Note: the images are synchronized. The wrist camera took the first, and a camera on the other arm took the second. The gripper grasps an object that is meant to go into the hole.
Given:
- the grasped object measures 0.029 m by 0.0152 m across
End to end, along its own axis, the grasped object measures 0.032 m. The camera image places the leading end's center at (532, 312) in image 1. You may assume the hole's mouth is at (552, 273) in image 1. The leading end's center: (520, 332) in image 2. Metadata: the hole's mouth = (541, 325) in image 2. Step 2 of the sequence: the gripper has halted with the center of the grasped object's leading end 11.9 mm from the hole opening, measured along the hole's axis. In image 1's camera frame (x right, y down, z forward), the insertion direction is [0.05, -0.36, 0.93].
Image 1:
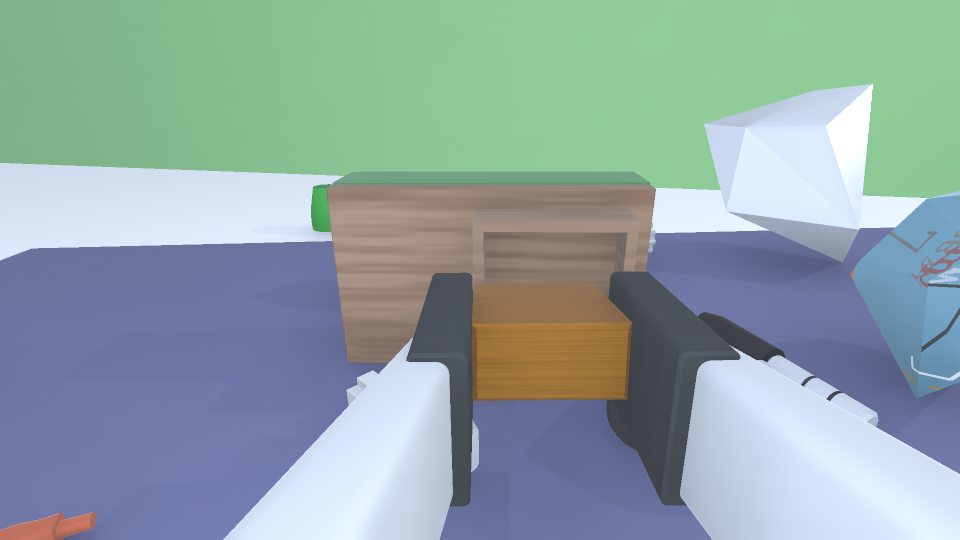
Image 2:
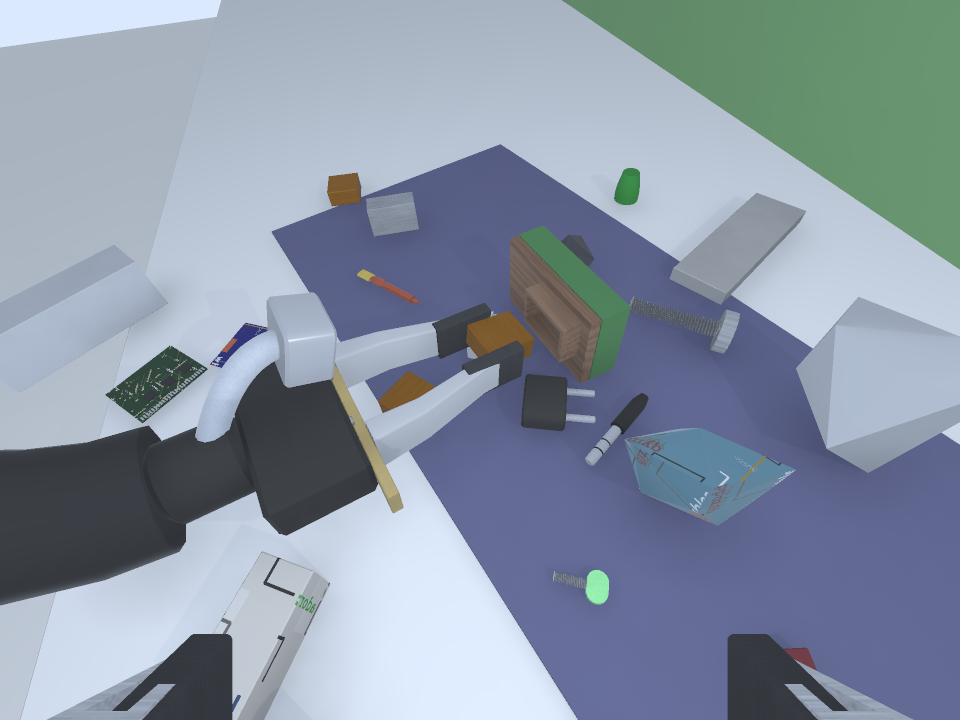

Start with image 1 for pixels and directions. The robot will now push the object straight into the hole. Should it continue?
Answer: Not yet. Tilt the object's rear end 5° to the left and 8° further from the camera, pivoting on its leading end. Move the object 7 mm to the right and 4 mm nearer to the camera. Then guide it straight in.
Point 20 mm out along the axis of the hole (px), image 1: (561, 305)
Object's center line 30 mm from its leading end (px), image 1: (549, 359)
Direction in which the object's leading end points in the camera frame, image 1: [0.00, -0.21, 0.98]
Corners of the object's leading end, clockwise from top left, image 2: (510, 312), (534, 338), (531, 353), (507, 327)
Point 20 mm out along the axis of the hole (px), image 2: (514, 337)
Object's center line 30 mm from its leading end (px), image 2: (480, 347)
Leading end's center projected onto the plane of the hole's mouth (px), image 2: (536, 325)
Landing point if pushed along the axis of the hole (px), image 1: (529, 293)
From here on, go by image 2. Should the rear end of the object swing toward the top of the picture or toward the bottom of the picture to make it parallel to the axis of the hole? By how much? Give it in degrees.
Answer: Down, 3°
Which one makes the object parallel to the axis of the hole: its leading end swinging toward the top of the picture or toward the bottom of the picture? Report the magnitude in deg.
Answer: Up, 3°
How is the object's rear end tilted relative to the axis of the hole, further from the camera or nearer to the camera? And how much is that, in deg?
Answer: Nearer, 9°
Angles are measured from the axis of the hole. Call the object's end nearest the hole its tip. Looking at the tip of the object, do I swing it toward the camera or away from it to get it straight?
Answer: Toward
